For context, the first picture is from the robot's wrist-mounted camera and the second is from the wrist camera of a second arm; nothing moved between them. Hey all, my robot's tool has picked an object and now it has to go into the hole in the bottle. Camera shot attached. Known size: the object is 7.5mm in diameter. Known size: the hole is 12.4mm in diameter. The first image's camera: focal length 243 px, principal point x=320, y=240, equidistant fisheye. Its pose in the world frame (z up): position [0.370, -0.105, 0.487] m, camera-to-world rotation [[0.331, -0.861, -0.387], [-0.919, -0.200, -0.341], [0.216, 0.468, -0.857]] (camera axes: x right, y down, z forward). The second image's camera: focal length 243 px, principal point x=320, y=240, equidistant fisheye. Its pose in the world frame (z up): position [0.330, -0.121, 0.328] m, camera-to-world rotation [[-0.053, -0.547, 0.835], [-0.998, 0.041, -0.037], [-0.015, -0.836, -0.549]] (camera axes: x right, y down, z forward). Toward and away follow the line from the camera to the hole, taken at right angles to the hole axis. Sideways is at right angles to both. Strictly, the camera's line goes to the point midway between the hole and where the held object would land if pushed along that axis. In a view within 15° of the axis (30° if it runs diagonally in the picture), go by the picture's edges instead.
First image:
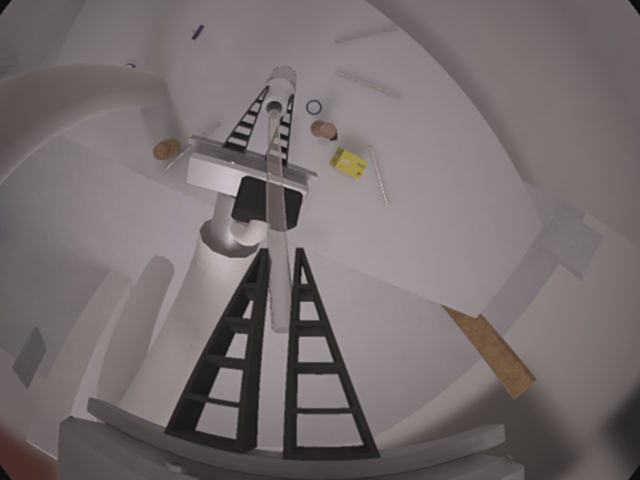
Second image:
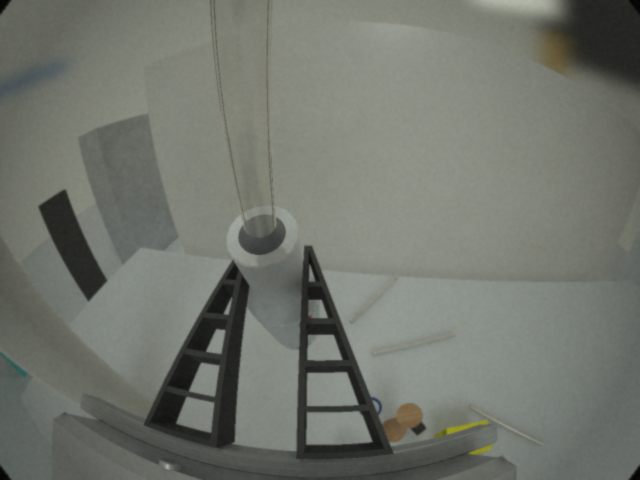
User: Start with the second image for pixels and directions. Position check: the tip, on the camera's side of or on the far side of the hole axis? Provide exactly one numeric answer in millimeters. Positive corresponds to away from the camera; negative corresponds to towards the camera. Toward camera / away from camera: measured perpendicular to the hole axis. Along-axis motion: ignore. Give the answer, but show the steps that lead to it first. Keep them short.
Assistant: The second image: tip at x=259, y=223, hole at x=261, y=233
The first image: tip at x=273, y=113, hole at x=274, y=108
Let g be the gap along the axis, d the offset away from the second image's camera, and s the offset to the right in the second image
s ≈ 0.3 mm
In the second image it looks 2.2 mm out along the axis: 0.6 g + 0.8 d = 2.2
In the first image it looks 4.2 mm out along the axis: 0.35 g - 0.9 d - 0.26 s = 4.2
Solving: g = 6.6 mm, d = -2.2 mm
=> -2.2
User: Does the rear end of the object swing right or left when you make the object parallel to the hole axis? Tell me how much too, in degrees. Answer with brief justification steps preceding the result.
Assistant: Tip at x=259, y=223
30 mm back along its center line: x=244, y=94
If it were straight, that would be at x=225, y=97
The difference has a component of 19.5 px right
At about 7.13 px/mm, that's 19.5 / 7.13 = 2.7 mm
Its rear end leans asin(2.7 / 30) = 5° that way, so its tip points left
=> 5° left
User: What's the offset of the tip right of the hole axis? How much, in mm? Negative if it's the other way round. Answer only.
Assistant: +0.3
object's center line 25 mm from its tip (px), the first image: x=273, y=128
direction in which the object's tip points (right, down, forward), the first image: [-0.15, -0.78, 0.60]
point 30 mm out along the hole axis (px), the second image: x=230, y=129
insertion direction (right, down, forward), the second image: [-0.01, 0.54, 0.84]
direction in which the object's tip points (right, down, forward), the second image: [-0.10, 0.55, 0.83]
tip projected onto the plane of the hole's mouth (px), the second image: x=265, y=239
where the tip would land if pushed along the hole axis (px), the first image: x=274, y=110
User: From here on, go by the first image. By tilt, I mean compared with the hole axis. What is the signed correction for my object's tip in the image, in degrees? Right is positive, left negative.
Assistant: 5°
